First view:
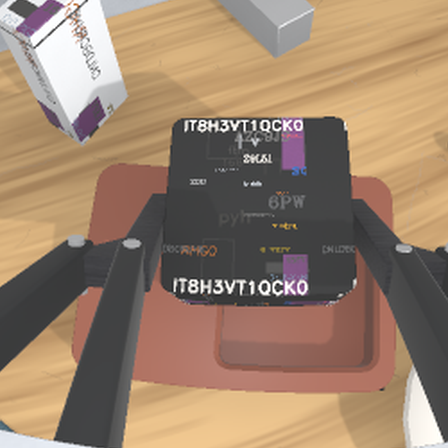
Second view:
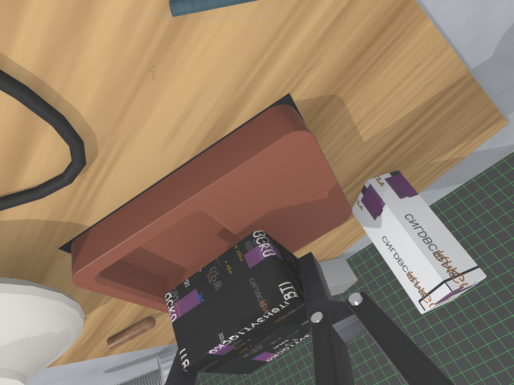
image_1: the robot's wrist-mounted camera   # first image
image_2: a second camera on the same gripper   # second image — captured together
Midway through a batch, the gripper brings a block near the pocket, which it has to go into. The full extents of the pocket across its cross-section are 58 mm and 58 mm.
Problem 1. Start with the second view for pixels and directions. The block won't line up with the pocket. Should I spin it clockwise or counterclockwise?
Spin it 2.2° clockwise.
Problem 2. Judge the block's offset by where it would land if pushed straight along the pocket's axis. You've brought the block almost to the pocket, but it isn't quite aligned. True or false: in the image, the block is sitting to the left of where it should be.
False
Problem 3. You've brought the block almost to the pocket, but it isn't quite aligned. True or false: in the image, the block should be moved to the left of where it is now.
True
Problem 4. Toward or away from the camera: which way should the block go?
Toward the camera
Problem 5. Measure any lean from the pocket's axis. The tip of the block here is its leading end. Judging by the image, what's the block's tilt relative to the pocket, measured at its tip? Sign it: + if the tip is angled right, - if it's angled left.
-2.7°
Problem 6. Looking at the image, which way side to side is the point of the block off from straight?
Left
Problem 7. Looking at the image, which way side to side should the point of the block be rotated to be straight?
Right
